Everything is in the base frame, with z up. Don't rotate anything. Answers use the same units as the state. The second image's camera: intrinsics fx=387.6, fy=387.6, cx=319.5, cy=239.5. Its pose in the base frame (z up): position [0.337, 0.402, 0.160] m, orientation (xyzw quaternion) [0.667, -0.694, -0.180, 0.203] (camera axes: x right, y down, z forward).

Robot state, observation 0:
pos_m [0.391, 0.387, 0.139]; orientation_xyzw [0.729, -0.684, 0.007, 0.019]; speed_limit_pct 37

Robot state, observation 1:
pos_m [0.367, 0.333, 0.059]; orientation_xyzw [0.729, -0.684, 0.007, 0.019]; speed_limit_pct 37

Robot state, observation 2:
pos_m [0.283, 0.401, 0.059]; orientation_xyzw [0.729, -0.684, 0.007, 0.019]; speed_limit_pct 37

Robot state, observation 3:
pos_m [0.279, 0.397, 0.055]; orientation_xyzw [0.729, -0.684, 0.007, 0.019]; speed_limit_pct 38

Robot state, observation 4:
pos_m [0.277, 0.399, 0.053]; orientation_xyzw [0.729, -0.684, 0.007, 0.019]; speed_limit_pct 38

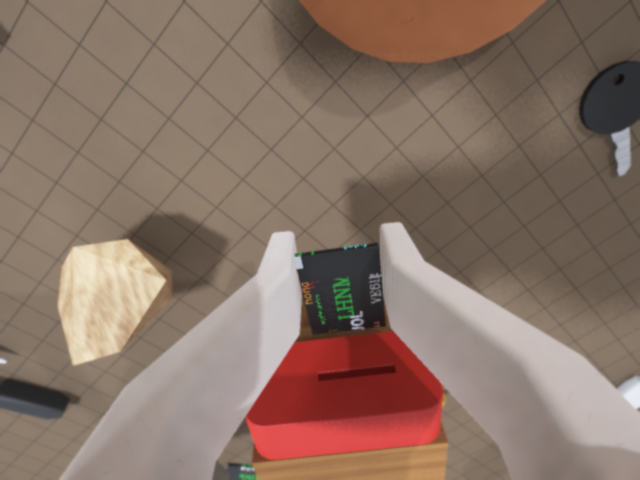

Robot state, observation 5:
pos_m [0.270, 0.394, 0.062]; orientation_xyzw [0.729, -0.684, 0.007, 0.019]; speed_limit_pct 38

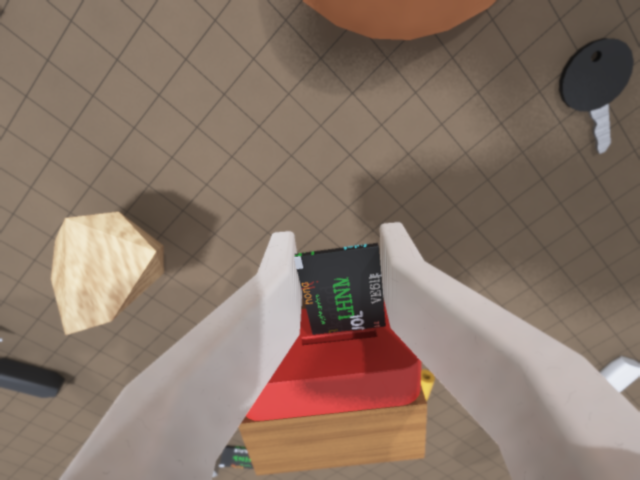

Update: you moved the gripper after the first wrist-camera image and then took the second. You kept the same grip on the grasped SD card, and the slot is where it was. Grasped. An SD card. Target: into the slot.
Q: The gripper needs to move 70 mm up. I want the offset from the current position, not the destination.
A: [0.000, 0.000, 0.070]

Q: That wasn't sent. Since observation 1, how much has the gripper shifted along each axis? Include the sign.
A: [-0.097, 0.061, 0.003]

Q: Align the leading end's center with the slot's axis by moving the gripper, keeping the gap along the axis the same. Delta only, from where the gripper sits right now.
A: [0.000, 0.004, -0.001]
